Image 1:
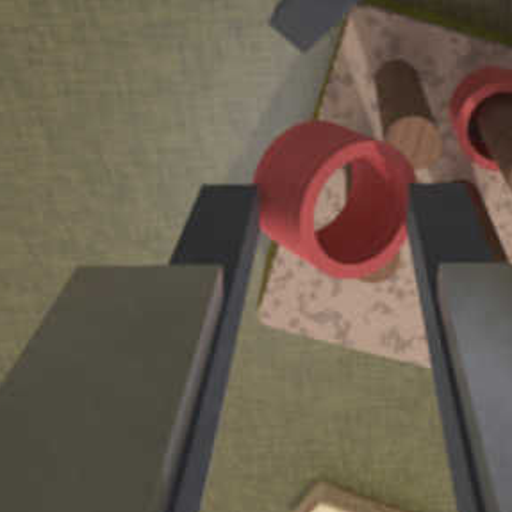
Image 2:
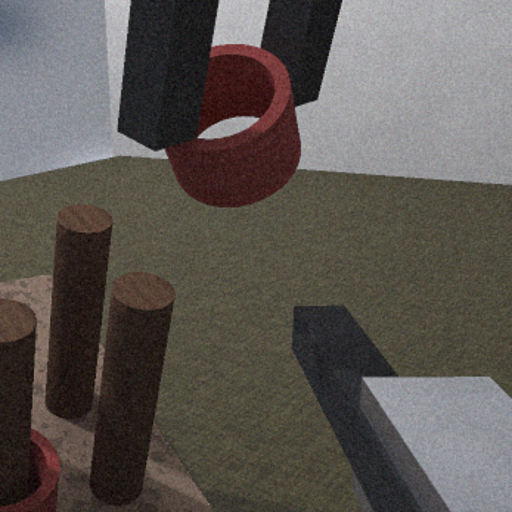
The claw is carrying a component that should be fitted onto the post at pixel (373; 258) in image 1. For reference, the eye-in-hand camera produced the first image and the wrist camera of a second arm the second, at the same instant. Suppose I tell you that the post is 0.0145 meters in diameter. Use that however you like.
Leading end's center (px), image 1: (309, 183)
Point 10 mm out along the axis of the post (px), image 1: (374, 276)
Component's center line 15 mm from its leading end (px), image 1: (347, 203)
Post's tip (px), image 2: (85, 218)
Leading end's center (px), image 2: (236, 155)
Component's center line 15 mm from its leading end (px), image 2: (223, 112)
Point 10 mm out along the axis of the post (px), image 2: (87, 184)
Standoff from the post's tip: 28 mm
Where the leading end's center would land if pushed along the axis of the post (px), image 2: (216, 256)
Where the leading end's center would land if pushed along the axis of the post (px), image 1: (313, 144)
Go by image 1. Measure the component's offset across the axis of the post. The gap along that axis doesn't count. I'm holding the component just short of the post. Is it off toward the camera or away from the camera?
It's off toward the camera.
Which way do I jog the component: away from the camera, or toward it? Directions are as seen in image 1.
away
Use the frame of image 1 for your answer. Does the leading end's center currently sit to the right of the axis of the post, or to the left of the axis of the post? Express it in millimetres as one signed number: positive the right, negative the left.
-15
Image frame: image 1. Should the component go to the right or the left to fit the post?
It should go to the right.
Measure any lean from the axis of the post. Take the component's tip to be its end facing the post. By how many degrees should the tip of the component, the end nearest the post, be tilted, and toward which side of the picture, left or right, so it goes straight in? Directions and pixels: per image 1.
34° to the right
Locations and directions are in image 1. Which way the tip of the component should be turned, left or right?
It should be turned to the right.
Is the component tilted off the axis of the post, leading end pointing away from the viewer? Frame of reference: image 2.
Yes
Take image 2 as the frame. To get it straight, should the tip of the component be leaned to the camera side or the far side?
Lean it 28° to the camera side.
